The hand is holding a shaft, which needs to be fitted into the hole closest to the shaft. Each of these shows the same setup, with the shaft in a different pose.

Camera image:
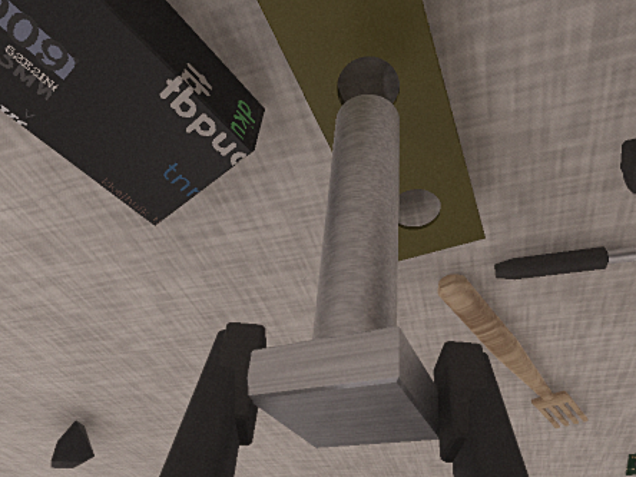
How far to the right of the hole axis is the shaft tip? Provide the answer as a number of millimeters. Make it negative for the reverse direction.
0
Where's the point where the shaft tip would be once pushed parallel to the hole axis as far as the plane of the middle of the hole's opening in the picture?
[369, 83]
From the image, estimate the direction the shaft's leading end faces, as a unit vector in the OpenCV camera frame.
[0.07, -0.87, 0.49]

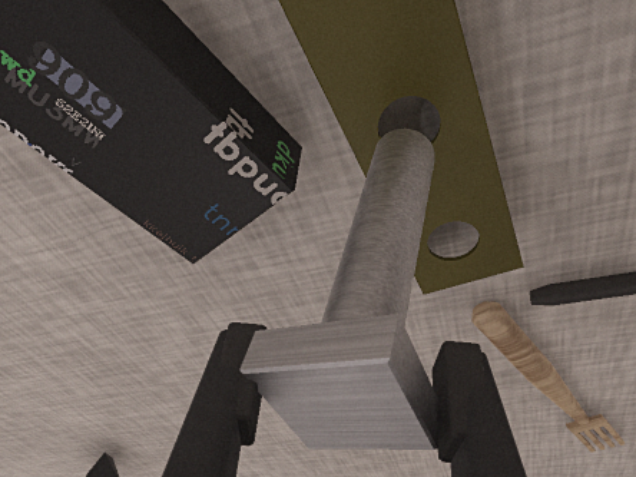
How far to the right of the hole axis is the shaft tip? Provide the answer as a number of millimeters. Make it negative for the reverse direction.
-2
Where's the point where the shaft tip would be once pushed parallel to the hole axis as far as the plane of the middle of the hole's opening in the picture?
[402, 130]
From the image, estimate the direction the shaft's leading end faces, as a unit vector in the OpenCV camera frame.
[0.22, -0.77, 0.60]

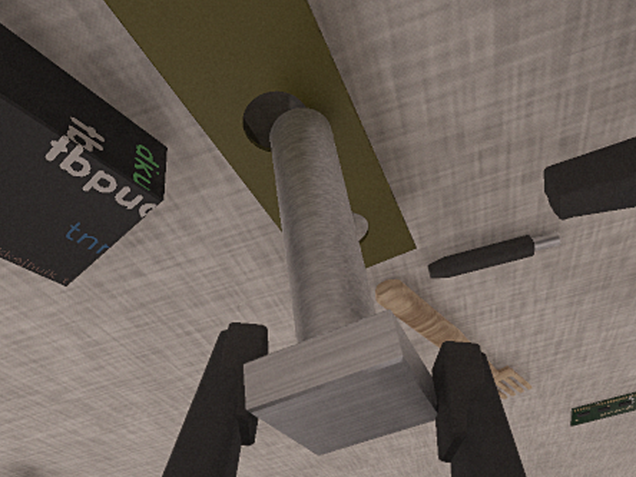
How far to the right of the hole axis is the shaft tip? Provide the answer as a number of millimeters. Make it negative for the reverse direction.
5
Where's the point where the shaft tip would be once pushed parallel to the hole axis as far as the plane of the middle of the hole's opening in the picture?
[299, 126]
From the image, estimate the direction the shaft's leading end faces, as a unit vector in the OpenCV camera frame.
[-0.15, -0.83, 0.54]
